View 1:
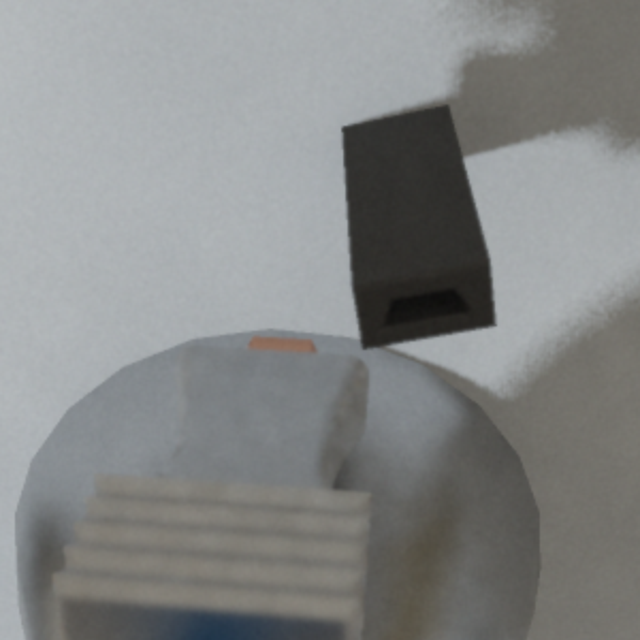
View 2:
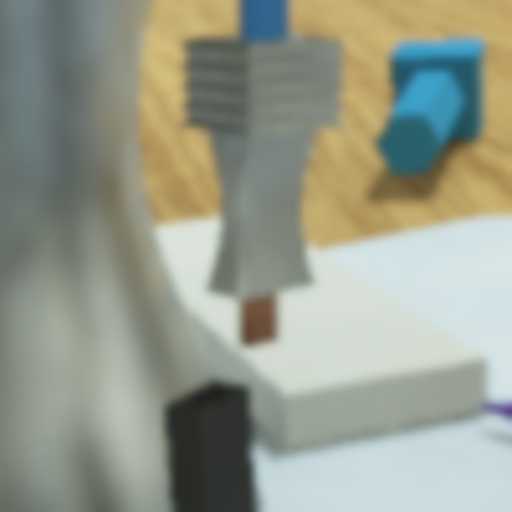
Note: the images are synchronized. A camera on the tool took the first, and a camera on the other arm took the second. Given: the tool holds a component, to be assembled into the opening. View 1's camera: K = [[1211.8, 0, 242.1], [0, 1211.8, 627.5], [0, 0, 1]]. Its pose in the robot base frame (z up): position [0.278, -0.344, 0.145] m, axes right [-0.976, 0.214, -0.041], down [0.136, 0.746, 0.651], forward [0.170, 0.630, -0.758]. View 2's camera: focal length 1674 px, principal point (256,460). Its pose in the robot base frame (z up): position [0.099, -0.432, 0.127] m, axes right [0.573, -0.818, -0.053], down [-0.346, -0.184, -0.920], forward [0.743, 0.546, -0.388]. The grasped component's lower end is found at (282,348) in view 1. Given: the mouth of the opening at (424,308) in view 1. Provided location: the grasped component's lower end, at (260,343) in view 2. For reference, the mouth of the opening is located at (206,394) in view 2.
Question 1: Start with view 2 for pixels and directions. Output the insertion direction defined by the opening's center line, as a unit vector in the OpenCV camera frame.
[0.05, 0.92, 0.39]
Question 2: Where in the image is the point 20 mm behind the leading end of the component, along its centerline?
(261,209)
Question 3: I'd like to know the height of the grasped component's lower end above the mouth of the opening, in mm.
4
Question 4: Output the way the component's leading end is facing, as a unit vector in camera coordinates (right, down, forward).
[-0.01, 0.95, 0.32]
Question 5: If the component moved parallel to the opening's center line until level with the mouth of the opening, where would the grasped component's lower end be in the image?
(261,367)
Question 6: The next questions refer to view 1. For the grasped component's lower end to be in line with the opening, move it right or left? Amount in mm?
13 mm right
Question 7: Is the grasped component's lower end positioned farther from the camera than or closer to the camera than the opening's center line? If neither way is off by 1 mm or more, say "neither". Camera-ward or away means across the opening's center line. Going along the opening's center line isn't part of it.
neither
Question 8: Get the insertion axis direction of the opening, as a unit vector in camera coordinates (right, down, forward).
[0.04, -0.65, 0.76]
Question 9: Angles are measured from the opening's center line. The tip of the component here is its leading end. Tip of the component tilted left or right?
Right
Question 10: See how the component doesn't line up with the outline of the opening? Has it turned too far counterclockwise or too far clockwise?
clockwise
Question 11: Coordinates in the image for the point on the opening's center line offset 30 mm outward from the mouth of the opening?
(455,497)
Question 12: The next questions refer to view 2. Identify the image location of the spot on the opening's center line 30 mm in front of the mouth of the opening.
(192,188)
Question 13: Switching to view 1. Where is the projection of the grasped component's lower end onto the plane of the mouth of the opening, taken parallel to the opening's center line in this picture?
(283,328)
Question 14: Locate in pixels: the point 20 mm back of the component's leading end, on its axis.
(253,472)
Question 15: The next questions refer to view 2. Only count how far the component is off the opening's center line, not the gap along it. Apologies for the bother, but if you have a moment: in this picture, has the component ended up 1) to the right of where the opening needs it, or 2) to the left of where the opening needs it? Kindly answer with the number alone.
1
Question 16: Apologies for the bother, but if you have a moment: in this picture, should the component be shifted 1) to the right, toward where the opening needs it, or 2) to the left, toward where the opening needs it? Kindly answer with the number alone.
2
